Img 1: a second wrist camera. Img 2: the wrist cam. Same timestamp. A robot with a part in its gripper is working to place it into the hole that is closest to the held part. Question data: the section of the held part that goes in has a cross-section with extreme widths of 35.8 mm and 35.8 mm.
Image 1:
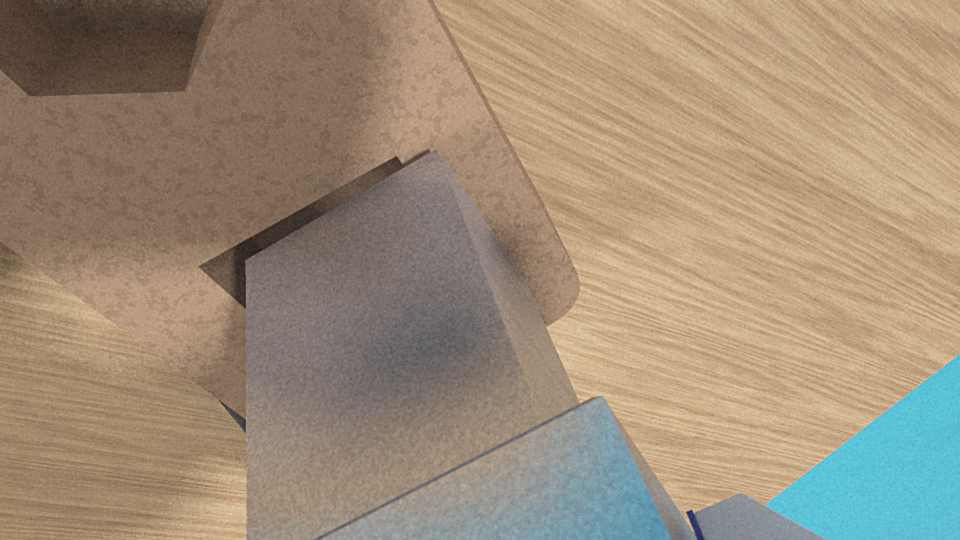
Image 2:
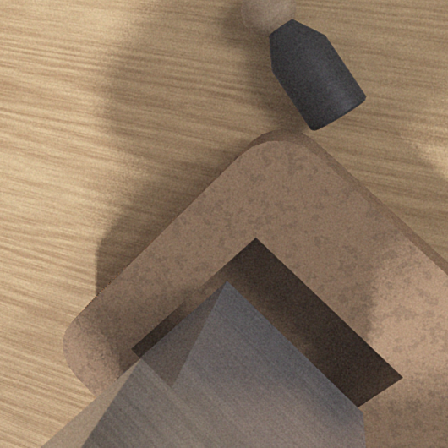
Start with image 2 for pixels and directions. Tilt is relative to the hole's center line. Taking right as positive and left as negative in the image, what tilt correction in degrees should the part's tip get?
-2.2°
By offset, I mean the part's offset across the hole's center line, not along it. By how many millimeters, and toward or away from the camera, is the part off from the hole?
7 mm away from the camera.
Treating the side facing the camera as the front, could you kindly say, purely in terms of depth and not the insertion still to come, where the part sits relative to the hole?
Behind it
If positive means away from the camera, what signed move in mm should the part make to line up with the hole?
-7 mm
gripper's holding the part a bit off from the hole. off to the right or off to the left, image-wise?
to the left
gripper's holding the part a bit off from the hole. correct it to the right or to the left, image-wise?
to the right
